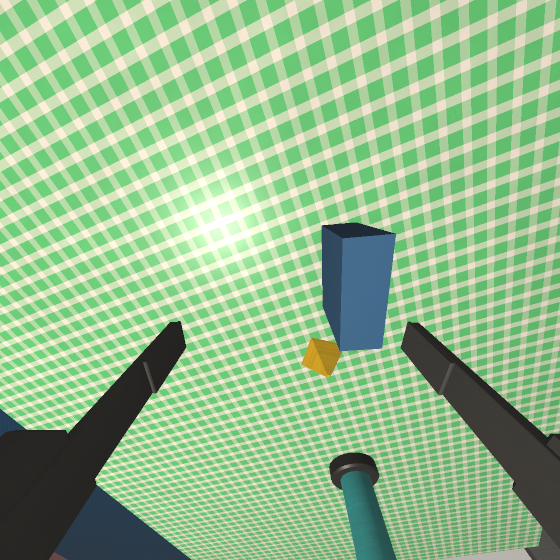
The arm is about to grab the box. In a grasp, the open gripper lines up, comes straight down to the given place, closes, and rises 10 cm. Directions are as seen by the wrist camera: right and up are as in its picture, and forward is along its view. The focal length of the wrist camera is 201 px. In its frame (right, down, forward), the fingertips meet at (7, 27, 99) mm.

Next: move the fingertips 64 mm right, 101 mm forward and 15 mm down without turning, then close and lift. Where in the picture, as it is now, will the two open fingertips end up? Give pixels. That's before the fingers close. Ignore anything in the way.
(296, 322) and (405, 322)

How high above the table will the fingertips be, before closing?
63 mm

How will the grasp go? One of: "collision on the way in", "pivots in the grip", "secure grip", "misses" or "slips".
secure grip

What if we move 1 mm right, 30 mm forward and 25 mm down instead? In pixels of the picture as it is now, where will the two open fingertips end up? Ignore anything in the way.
(208, 360) and (376, 361)

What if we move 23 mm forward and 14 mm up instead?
(202, 300) and (379, 300)
